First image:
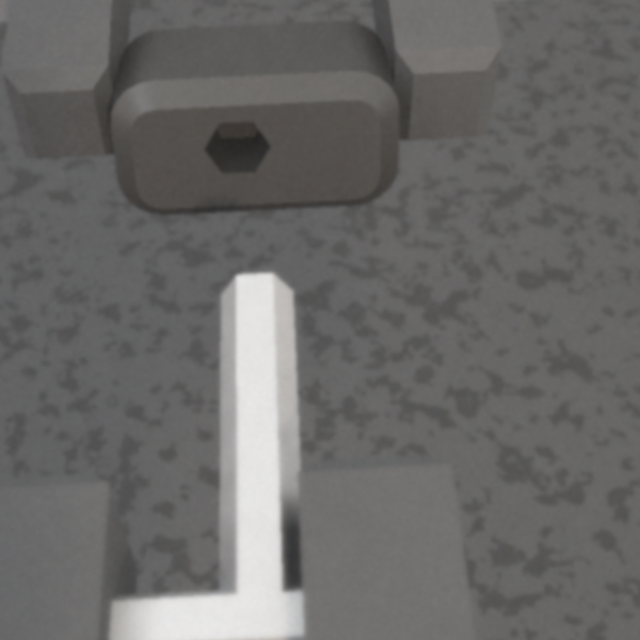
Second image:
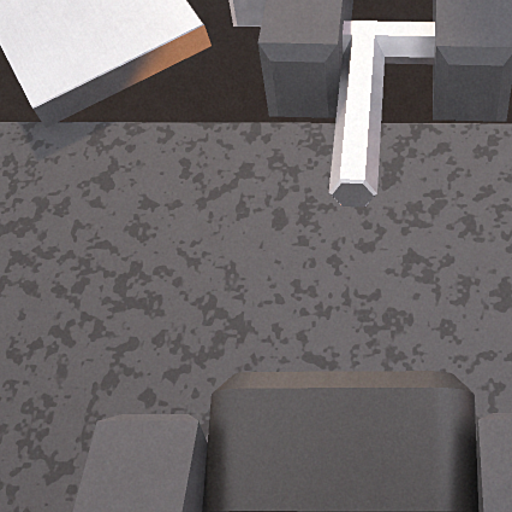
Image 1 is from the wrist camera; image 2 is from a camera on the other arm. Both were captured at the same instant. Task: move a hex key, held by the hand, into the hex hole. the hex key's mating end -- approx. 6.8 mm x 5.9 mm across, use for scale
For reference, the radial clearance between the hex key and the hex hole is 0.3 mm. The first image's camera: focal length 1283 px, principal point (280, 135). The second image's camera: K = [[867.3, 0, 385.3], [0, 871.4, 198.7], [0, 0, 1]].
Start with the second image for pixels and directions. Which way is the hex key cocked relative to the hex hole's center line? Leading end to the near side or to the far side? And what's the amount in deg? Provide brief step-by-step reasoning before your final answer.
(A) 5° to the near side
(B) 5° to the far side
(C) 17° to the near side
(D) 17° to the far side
Leading end at (352, 195)
30 mm back along its center line: (363, 52)
If it were straight, that would be at (356, 12)
The difference has a component of 32.0 px to the far side
At about 3.56 px/mm, that's 32.0 / 3.56 = 9.0 mm
Its back end leans asin(9.0 / 30) = 17° that way, so its leading end points to the near side
Answer: C
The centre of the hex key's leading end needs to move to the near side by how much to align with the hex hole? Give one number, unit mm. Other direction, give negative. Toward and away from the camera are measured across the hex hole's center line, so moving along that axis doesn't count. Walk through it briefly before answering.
The second image: leading end at (352, 195), hex hole at (361, 379)
The first image: leading end at (257, 289), hex hole at (237, 147)
Let g be the gap along the axis, d the offset away from the second image's camera, and s the offset to the right in the second image
s ≈ -1.5 mm
In the second image it looks 25.0 mm out along the axis: 0.98 g - 0.18 d = 25.0
In the first image it looks 13.4 mm out along the axis: 0.49 g + 0.86 d + 0.11 s = 13.4
Solving: g = 25.7 mm, d = 1.1 mm
Answer: 1.1
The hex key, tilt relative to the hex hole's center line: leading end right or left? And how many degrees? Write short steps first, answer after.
Leading end at (352, 195)
30 mm back along its center line: (363, 52)
If it were straight, that would be at (356, 12)
The difference has a component of 8.2 px right
At about 6.39 px/mm, that's 8.2 / 6.39 = 1.3 mm
Its back end leans asin(1.3 / 30) = 2° that way, so its leading end points left
Answer: 2° left
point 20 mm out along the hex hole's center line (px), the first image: (238, 249)
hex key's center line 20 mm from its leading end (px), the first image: (260, 483)
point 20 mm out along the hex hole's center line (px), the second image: (363, 230)
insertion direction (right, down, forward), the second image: [0.00, 0.93, -0.38]
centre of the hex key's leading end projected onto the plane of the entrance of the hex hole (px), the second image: (349, 380)
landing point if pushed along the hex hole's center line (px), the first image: (252, 154)
